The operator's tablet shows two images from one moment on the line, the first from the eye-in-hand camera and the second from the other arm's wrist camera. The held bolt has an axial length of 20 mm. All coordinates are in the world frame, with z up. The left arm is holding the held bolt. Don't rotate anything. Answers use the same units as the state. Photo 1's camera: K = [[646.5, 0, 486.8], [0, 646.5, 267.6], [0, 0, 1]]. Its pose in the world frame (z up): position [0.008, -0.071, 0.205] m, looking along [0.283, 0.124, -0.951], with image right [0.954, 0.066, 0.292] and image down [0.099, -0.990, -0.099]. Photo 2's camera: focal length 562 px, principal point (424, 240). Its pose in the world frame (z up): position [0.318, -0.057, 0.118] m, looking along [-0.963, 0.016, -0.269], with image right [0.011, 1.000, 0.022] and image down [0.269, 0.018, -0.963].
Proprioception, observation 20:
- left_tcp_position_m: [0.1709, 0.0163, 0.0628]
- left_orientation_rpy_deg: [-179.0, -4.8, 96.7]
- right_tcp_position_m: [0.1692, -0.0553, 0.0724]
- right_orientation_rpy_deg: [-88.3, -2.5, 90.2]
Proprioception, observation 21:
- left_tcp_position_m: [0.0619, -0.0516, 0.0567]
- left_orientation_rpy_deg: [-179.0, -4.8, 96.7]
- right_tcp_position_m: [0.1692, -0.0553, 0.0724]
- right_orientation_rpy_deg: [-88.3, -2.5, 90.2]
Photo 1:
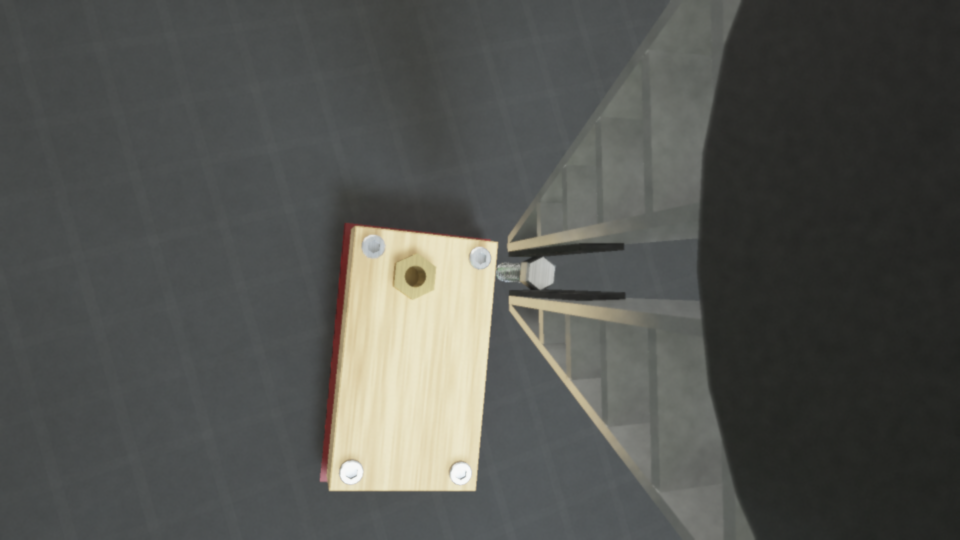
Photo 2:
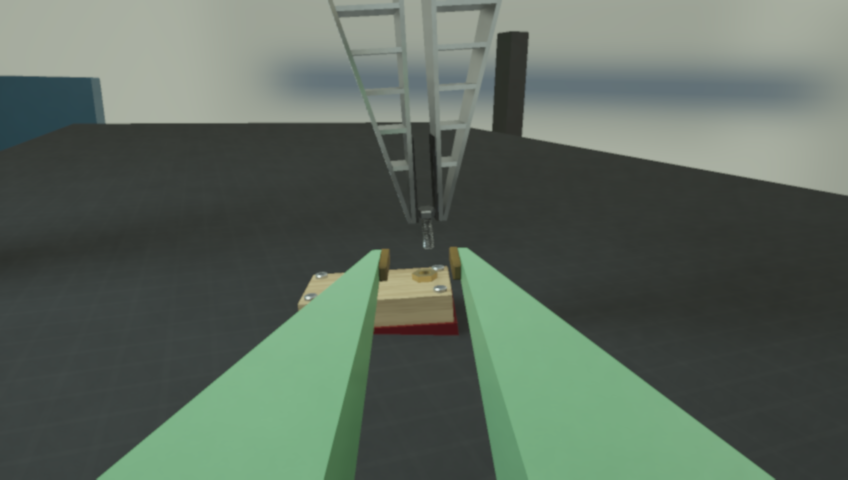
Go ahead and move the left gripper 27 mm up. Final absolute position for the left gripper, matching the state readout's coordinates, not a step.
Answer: [0.0619, -0.0516, 0.0837]
